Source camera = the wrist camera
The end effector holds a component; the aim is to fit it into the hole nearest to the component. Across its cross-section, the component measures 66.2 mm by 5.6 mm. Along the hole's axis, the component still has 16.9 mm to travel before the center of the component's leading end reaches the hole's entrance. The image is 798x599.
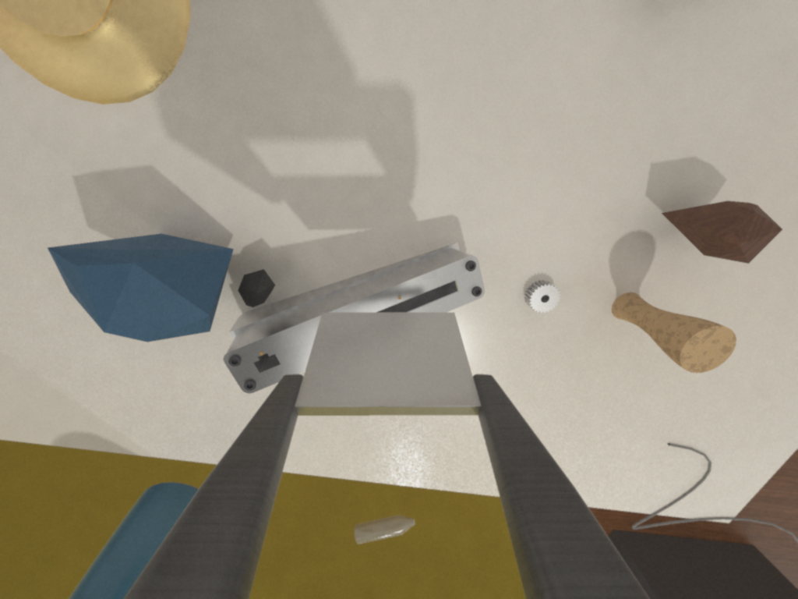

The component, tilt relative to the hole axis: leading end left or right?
Right
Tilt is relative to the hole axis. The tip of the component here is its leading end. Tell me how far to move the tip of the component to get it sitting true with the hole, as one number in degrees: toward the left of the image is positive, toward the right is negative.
12°
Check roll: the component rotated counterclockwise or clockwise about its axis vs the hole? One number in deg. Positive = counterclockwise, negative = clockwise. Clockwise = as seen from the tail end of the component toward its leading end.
-17
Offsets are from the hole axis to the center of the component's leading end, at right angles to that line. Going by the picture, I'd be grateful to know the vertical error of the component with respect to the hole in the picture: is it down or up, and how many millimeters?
Up, 2.5 mm
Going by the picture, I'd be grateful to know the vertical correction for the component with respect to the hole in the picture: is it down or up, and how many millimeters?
Down, 2.5 mm
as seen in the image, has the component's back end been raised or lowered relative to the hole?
it's been lowered.
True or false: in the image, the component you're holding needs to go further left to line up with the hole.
False
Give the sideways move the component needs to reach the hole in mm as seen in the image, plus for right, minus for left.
+12.1 mm
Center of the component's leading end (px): [388, 316]
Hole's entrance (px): [403, 308]
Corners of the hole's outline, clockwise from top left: [345, 325], [455, 280], [458, 291], [349, 335]
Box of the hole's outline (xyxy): [345, 280, 458, 335]
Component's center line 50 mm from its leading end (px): [388, 398]
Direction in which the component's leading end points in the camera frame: [-0.01, -0.57, 0.82]
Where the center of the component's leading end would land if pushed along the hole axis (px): [382, 305]
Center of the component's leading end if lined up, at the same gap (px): [411, 318]
